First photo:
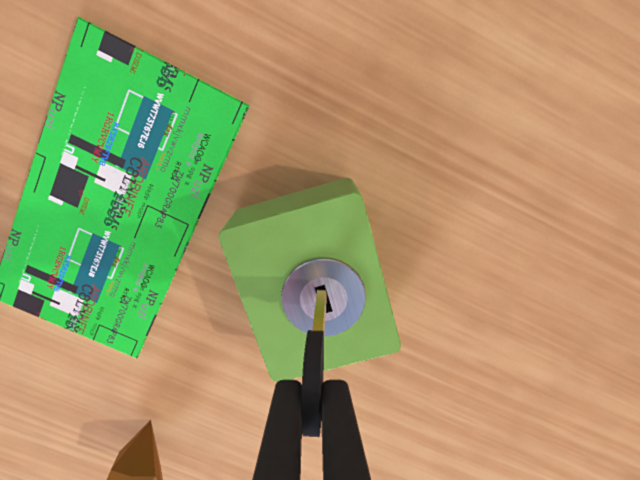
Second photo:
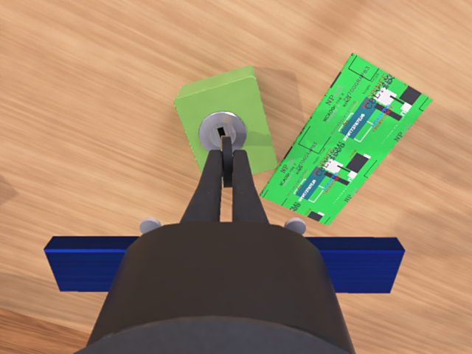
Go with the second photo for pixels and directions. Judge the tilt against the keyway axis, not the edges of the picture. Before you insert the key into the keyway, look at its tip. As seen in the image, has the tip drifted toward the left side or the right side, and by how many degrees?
The left side, 4 degrees

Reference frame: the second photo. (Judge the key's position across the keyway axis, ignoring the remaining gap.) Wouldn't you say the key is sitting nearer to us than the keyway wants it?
No

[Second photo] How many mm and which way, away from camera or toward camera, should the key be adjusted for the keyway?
1.7 mm toward the camera.

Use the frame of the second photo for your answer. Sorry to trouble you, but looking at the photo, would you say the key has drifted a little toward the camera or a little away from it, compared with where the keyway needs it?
away

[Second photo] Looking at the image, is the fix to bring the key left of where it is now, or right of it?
The fix is to bring it left.

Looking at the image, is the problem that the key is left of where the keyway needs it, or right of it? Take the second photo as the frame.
It's right of it.

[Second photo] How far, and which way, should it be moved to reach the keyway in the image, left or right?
0.7 mm left

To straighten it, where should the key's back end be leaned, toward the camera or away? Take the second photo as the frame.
It should be leaned away from the camera.

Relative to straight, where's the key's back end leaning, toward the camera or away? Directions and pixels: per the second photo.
It's leaning toward the camera.

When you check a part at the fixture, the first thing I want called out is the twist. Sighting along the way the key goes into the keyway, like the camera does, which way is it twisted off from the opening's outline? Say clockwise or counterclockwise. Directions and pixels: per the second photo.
clockwise

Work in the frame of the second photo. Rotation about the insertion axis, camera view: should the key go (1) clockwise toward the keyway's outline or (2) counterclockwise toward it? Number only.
2

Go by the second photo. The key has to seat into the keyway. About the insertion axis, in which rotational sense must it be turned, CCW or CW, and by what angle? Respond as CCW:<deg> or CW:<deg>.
CCW:16
